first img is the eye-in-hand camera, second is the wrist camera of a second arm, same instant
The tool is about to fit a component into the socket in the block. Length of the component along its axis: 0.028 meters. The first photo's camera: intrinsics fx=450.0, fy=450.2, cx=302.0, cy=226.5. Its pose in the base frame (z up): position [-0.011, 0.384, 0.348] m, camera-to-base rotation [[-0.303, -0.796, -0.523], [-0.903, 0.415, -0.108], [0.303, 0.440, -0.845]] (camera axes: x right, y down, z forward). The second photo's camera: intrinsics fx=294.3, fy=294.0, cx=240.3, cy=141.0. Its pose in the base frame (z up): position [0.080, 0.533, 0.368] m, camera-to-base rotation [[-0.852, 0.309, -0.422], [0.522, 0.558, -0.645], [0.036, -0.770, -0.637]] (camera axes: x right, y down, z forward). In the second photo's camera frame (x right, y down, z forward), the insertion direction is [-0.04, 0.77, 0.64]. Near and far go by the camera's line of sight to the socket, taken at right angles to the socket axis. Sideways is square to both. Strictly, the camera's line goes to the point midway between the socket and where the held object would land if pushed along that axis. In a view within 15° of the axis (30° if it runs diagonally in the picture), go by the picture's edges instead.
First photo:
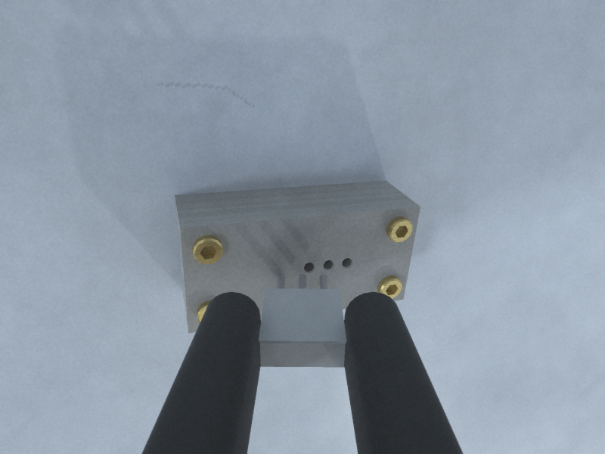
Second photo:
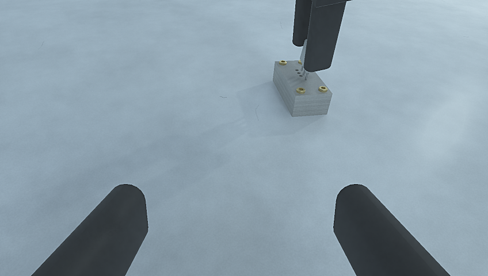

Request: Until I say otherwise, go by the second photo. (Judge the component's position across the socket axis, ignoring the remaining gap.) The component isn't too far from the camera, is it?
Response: No, it isn't.

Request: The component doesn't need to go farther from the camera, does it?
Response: Yes, it does.

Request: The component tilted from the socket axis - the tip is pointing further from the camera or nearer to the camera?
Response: Further

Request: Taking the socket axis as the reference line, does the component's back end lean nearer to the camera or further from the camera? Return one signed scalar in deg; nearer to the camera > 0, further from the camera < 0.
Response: +17

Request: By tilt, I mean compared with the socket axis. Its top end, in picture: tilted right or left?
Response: right

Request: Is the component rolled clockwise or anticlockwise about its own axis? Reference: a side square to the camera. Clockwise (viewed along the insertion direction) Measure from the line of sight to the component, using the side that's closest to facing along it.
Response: Anticlockwise
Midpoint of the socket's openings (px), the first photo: (328, 265)
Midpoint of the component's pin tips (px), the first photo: (302, 277)
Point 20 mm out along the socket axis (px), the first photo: (361, 313)
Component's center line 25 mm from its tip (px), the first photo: (302, 344)
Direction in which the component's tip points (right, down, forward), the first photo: [0.00, -0.41, 0.91]
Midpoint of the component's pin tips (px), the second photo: (303, 74)
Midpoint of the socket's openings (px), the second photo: (298, 72)
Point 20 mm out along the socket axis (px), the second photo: (303, 49)
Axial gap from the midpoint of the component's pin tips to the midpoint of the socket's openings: 2.0 mm
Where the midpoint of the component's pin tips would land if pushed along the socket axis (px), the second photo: (303, 77)
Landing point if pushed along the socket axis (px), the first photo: (300, 273)
